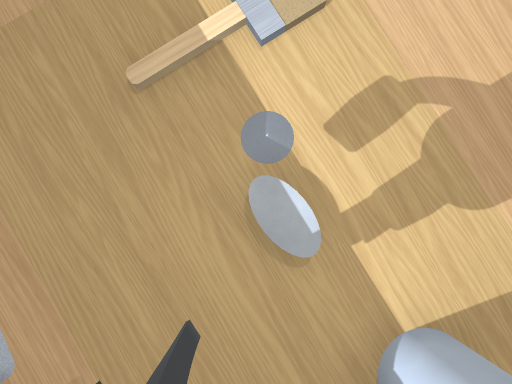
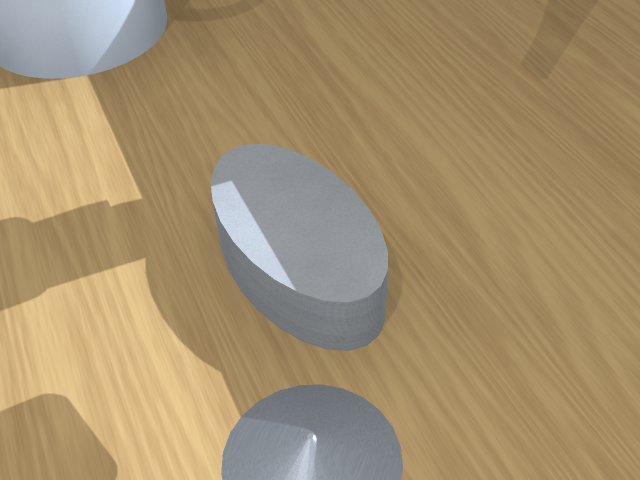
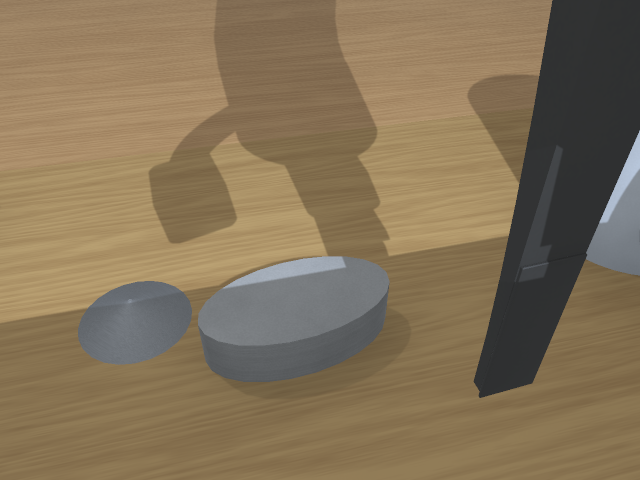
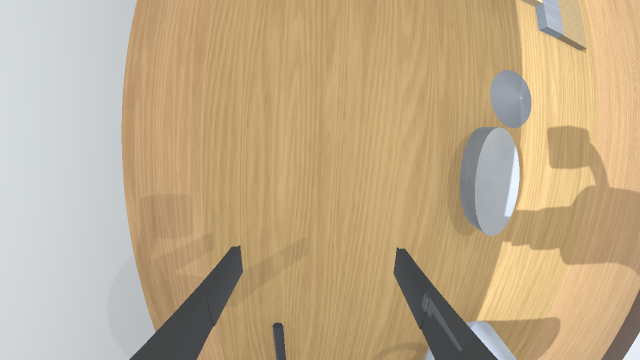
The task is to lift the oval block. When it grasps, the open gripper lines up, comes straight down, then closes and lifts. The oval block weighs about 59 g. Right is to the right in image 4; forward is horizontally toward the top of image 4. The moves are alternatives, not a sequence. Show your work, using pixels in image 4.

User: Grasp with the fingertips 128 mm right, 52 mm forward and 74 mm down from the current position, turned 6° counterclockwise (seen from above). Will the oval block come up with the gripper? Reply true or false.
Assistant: Open fingertips: (450, 143) and (518, 140)
Their height above the table: 9 mm
Way in: clear.
The fingers overlap it by 15 mm from their tips.
Width at the pads: 35 mm
Once gripped, the pads press on it about 20° from head-on.
Weight: about 59 g
Center of mass: (489, 180), 30 mm horizontally from the middle of where it's gripped
The pads can hold that.
Answer: true

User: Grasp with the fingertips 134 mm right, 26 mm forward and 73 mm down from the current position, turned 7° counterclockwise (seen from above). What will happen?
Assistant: Open fingertips: (455, 180) and (521, 171)
Their height above the table: 10 mm
Way in: clear.
The fingers overlap it by 13 mm from their tips.
Width at the pads: 43 mm
Once gripped, the pads press on it head-on.
Weight: about 59 g
Center of mass: (489, 180), 3 mm horizontally from the middle of where it's gripped
The pads can hold that.
Answer: It's held firmly, and lifts cleanly.

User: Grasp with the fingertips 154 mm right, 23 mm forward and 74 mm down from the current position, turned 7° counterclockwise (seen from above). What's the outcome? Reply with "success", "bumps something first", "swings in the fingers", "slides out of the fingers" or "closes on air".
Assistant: Open fingertips: (476, 183) and (535, 174)
Their height above the table: 9 mm
Way in: a finger hits the oval block at (485, 178).
Answer: bumps something first

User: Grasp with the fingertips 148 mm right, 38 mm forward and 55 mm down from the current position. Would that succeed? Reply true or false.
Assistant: Open fingertips: (485, 161) and (547, 165)
Their height above the table: 28 mm
Way in: clear.
Between the pads: nothing. They close 5 mm short of it.
Answer: false

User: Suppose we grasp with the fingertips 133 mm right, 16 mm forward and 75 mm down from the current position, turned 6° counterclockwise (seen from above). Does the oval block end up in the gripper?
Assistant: Open fingertips: (451, 191) and (517, 183)
Their height above the table: 7 mm
Way in: clear.
The fingers overlap it by 16 mm from their tips.
Width at the pads: 43 mm
Once gripped, the pads press on it head-on.
Weight: about 59 g
Center of mass: (489, 180), 6 mm horizontally from the middle of where it's gripped
The pads can hold that.
Answer: Yes.

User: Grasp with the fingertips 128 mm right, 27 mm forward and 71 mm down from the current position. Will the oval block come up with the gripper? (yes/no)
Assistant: Open fingertips: (450, 173) and (518, 175)
Their height above the table: 12 mm
Way in: clear.
The fingers overlap it by 11 mm from their tips.
Width at the pads: 44 mm
Once gripped, the pads press on it head-on.
Weight: about 59 g
Center of mass: (489, 180), 5 mm horizontally from the middle of where it's gripped
The pads can hold that.
Answer: yes
